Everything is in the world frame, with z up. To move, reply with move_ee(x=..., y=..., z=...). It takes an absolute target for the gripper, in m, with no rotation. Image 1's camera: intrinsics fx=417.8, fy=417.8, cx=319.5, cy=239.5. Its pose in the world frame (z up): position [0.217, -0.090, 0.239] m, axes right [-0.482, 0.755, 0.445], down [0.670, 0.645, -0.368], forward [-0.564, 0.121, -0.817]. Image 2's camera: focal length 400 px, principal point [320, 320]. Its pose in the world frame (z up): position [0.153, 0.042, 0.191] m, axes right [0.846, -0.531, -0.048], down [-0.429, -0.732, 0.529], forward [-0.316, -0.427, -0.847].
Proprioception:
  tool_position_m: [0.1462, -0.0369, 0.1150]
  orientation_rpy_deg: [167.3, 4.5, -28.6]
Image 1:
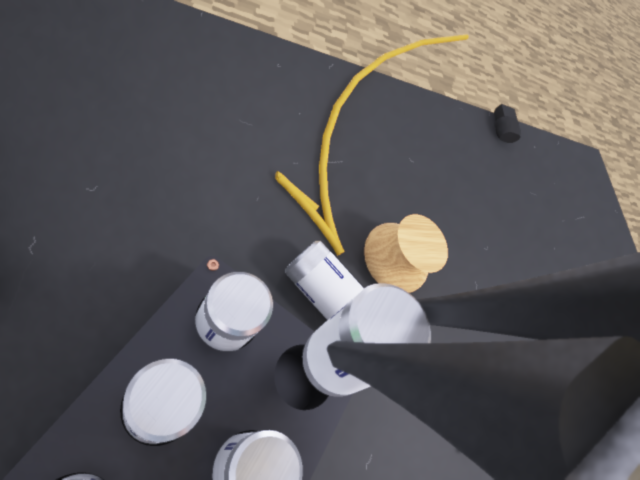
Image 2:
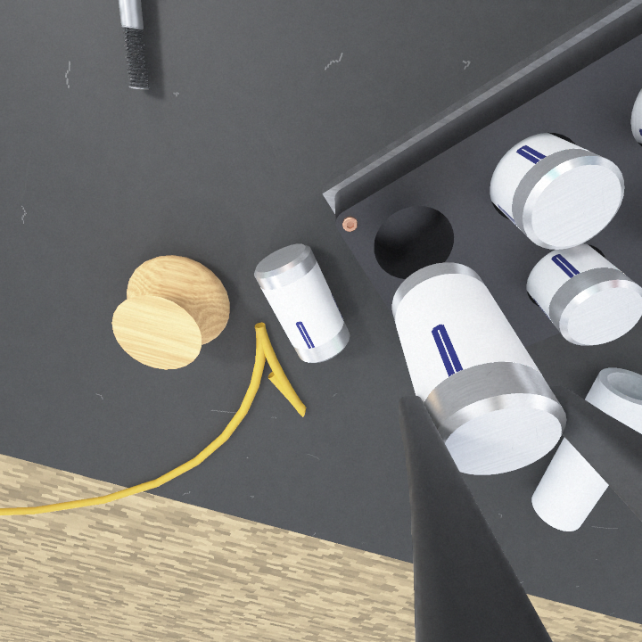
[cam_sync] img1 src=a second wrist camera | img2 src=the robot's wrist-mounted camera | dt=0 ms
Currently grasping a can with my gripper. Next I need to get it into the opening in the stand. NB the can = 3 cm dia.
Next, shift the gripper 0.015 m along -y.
move_ee(x=0.1462, y=-0.0519, z=0.1150)
